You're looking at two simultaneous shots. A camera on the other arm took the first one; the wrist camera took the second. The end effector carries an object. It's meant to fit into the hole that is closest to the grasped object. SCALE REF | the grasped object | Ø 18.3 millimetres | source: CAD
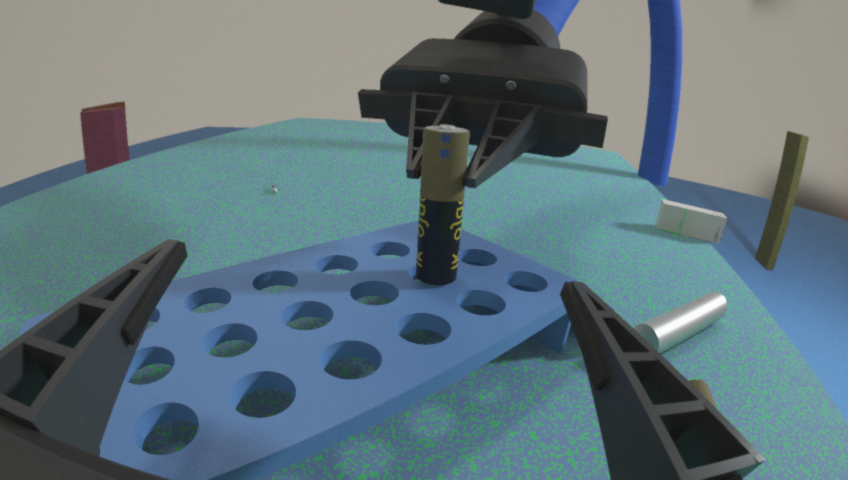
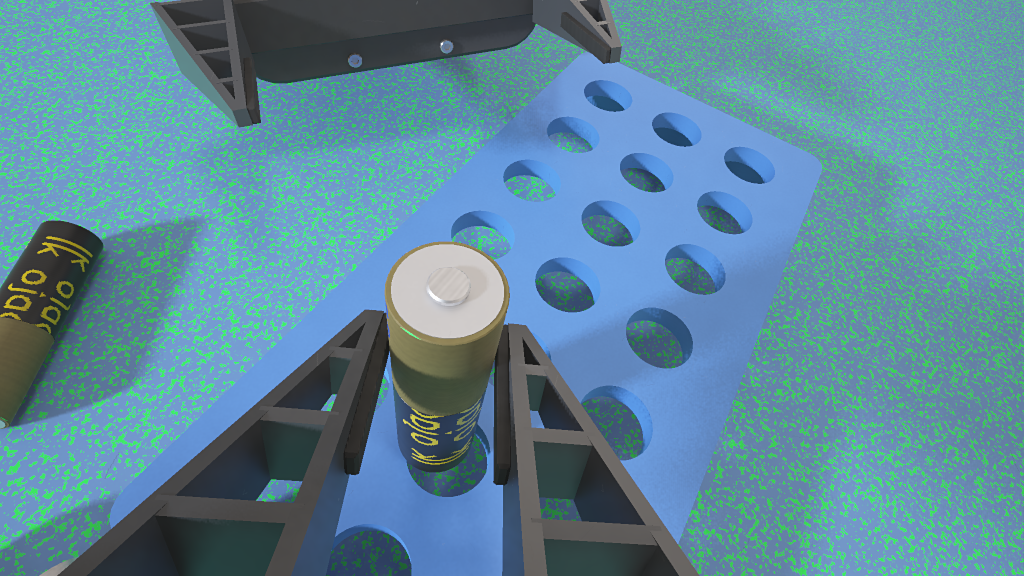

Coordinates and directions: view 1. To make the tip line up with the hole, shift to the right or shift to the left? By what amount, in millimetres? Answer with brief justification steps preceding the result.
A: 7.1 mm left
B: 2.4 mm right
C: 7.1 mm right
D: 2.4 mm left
Tip at (436, 276), hole at (430, 273)
Gap along the axis ≈ 1.2 mm
Pushed straight in, it lands at (435, 278)
Its miss has a component of 5.3 px to the right
Scale that way ≈ 2.22 px/mm
Offset = 5.3 / 2.22 = 2.4 mm
=> D
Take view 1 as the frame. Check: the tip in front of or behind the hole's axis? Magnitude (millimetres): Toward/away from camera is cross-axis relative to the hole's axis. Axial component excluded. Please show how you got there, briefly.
View 1: tip at (436, 276), hole at (430, 273)
View 2: tip at (435, 435), hole at (448, 453)
Let g be the gap along the axis, d the offset away from view 1's camera, and s the offset to the right in view 1
s ≈ 2.4 mm
In view 1 it looks -1.1 mm out along the axis: 0.89 g + 0.46 d = -1.1
In view 2 it looks 3.9 mm out along the axis: 0.29 g - 0.91 d - 0.3 s = 3.9
Solving: g = 1.2 mm, d = -4.7 mm
=> In front, 4.7 mm
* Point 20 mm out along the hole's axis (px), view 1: (434, 232)
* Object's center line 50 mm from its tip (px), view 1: (444, 165)
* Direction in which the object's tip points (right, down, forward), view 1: [-0.06, 0.92, 0.38]
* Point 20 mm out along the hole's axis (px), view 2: (452, 425)
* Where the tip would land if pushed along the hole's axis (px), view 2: (435, 436)
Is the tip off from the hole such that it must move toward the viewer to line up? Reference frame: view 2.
Yes
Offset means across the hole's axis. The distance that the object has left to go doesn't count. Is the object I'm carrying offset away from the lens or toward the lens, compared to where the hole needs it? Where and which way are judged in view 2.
It's offset away from the lens.
